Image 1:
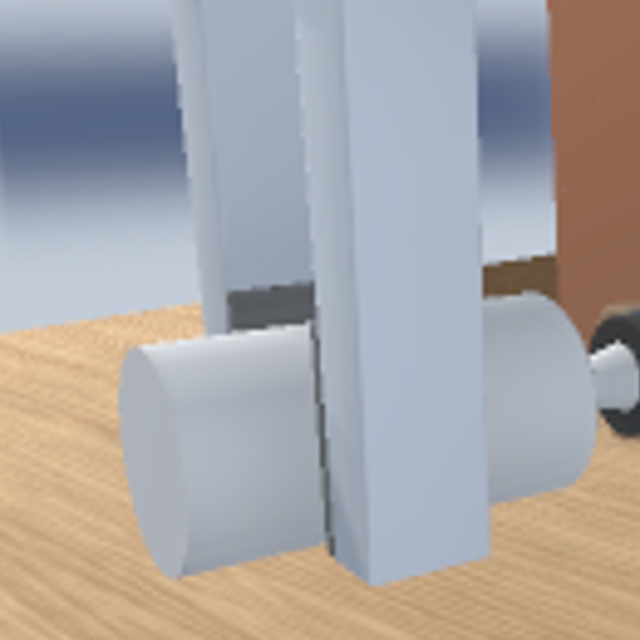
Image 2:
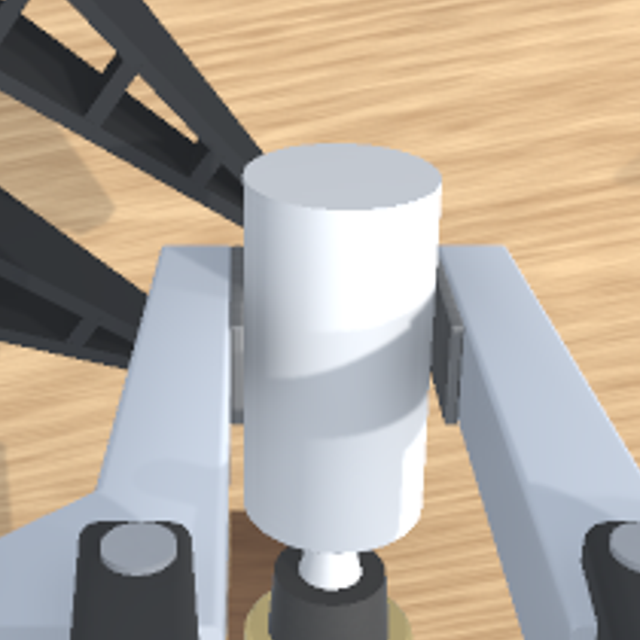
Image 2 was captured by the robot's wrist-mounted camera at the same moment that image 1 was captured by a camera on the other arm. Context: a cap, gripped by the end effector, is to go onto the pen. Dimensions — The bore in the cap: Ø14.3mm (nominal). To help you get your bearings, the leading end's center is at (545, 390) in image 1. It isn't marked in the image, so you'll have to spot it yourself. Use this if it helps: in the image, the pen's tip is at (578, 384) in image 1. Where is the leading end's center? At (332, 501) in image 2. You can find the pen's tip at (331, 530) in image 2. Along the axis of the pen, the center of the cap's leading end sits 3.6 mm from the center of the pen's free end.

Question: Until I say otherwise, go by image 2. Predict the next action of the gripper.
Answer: It's lined up and straight, so guide it straight on.
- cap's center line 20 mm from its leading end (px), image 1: (337, 428)
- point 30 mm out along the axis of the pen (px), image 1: (261, 442)
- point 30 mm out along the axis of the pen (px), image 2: (339, 261)
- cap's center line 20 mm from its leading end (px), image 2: (337, 323)
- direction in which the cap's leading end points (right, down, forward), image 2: [0.00, 0.93, 0.37]
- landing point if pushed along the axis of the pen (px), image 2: (331, 530)
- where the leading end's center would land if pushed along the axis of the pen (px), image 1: (578, 384)
